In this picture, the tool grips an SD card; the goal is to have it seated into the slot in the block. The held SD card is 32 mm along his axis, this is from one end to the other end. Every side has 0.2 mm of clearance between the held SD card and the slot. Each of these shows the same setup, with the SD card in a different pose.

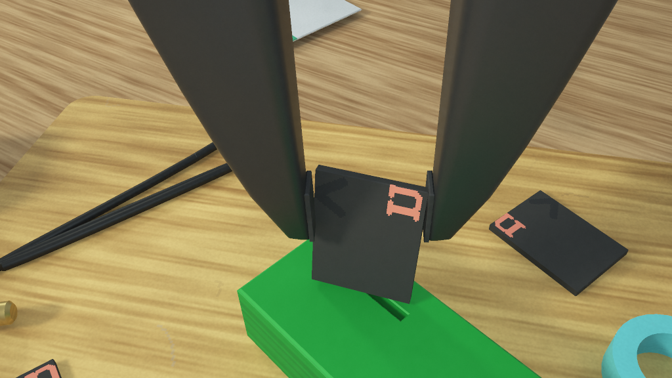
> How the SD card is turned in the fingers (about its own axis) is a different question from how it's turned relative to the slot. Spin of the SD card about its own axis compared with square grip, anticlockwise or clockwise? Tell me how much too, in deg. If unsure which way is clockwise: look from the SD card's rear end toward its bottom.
Clockwise, 14°

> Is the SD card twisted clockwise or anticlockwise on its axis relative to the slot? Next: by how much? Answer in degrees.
Anticlockwise, 29°

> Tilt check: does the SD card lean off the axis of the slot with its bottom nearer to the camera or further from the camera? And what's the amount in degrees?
Nearer, 10°

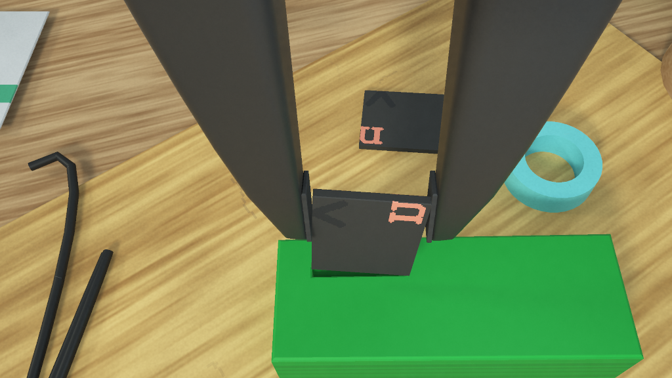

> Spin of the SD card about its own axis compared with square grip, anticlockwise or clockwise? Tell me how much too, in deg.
Clockwise, 1°

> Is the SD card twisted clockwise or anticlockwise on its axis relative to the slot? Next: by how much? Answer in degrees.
Clockwise, 3°

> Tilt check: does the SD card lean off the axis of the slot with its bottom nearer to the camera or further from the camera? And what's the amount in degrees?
Nearer, 4°

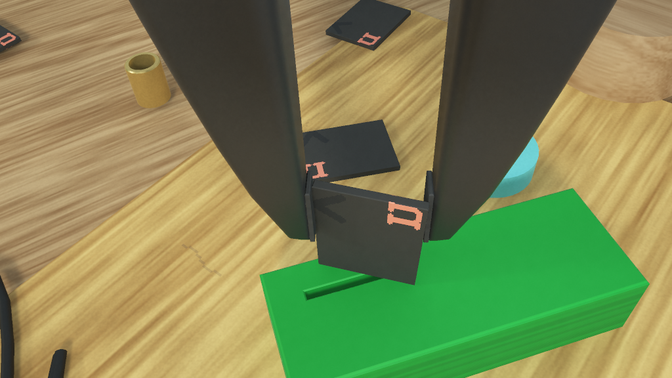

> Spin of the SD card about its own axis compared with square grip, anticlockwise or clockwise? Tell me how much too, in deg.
Clockwise, 13°

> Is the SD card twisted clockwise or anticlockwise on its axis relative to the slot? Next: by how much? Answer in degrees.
Clockwise, 32°

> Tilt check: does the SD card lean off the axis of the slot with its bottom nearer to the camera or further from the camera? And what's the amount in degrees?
Further, 6°

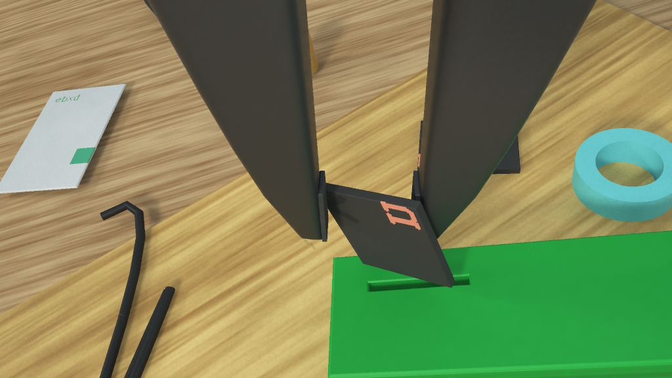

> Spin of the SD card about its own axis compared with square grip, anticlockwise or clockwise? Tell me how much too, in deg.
Clockwise, 26°

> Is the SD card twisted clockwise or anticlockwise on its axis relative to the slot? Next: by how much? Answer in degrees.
Clockwise, 26°

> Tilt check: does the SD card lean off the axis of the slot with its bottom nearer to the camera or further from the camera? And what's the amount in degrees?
Further, 1°

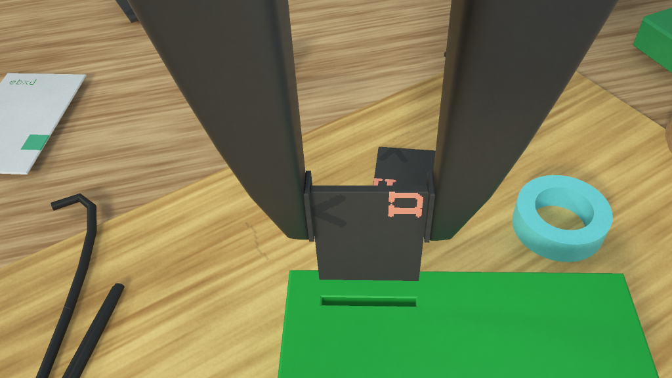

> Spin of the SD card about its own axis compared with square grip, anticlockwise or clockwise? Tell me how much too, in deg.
0°

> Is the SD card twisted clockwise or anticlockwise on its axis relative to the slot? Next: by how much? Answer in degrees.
0°

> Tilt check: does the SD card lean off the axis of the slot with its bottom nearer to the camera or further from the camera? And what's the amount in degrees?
0°

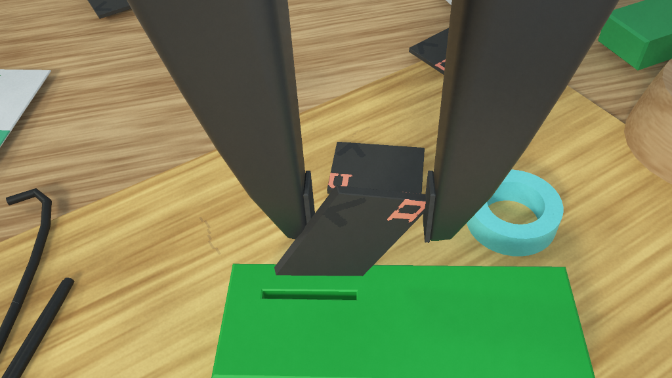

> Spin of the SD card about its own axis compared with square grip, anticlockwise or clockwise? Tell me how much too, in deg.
Anticlockwise, 19°

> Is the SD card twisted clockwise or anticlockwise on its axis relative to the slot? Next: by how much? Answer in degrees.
Anticlockwise, 19°

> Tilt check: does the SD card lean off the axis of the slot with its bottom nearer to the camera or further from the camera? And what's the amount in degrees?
Further, 4°

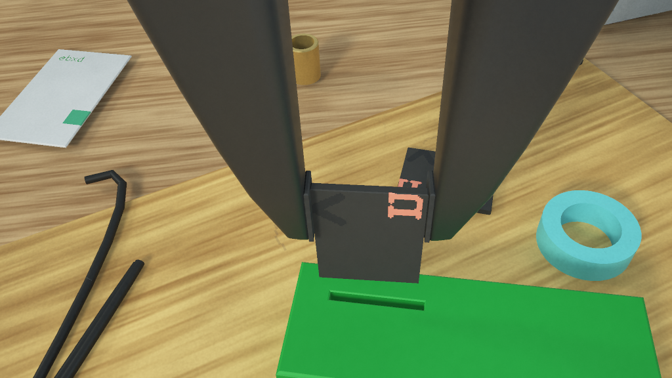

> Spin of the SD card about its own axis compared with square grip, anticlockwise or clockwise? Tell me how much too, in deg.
Clockwise, 3°

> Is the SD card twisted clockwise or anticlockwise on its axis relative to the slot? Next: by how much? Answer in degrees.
Anticlockwise, 3°

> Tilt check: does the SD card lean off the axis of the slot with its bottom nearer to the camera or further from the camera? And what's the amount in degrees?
0°

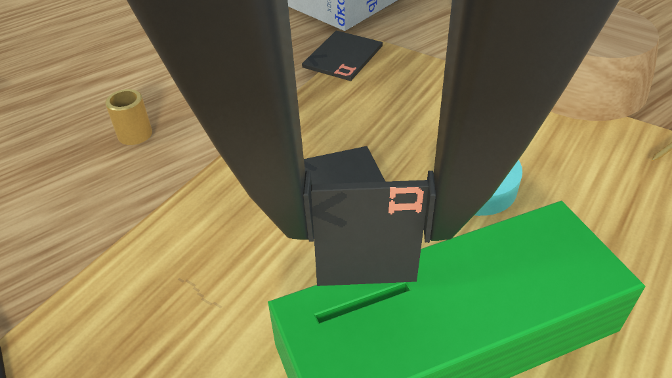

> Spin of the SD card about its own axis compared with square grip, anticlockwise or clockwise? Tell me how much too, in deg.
Anticlockwise, 5°

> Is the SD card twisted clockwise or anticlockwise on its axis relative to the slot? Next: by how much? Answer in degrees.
Clockwise, 20°

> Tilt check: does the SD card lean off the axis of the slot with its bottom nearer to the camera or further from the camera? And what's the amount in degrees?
0°
